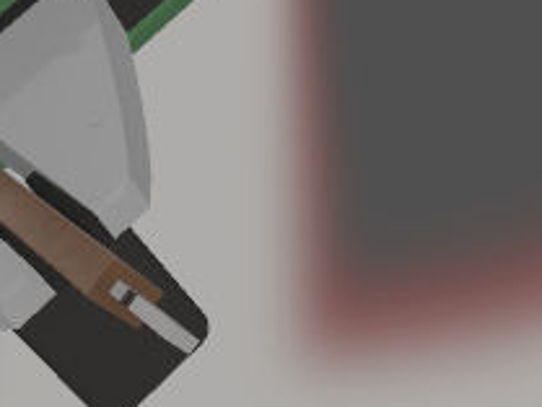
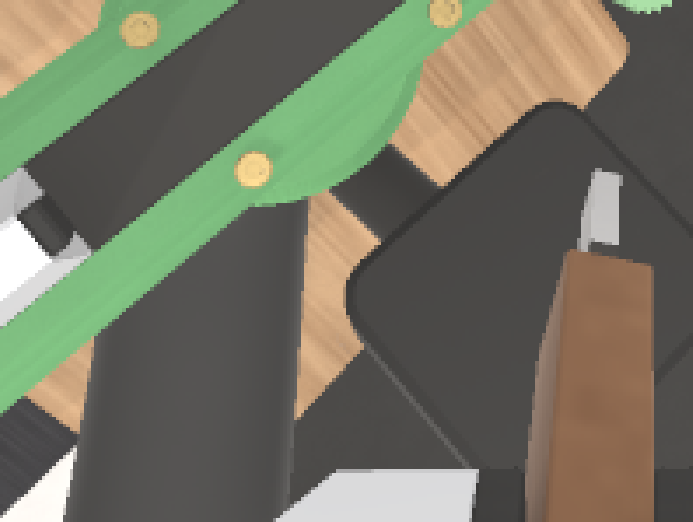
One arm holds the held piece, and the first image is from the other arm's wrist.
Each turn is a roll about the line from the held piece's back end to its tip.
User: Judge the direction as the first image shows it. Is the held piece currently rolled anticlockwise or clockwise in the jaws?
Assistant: anticlockwise

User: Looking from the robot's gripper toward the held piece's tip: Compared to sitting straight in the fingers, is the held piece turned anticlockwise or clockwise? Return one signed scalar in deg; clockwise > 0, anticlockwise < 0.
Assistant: 14

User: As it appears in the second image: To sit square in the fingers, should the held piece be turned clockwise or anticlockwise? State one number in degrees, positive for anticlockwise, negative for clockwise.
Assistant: 14

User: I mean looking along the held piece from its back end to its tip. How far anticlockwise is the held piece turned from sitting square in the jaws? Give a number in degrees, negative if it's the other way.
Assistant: -14

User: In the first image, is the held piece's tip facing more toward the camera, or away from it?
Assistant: toward
